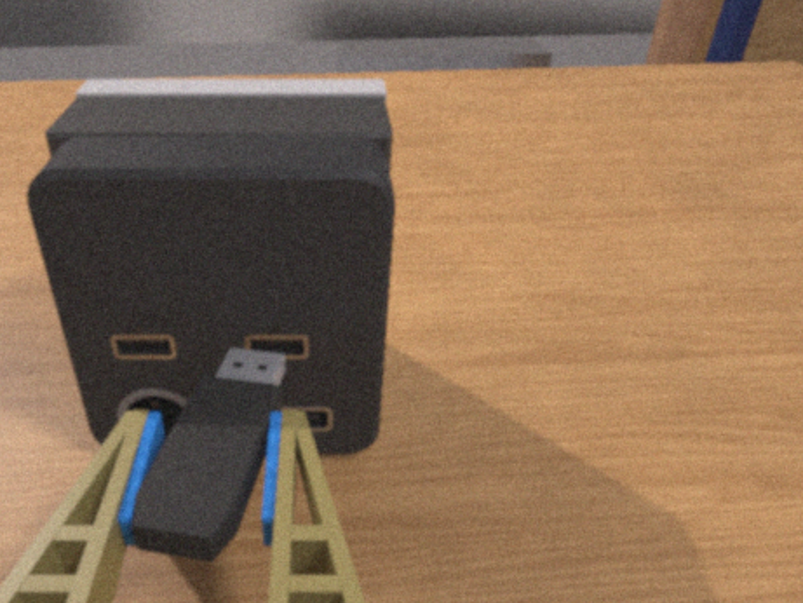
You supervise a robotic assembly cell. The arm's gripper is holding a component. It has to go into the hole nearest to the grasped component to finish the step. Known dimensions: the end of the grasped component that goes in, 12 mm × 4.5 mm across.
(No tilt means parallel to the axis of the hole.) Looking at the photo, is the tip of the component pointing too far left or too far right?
It's pointing too far right.
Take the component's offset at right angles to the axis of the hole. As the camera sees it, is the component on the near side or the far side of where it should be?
the near side
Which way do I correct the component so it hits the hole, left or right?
right
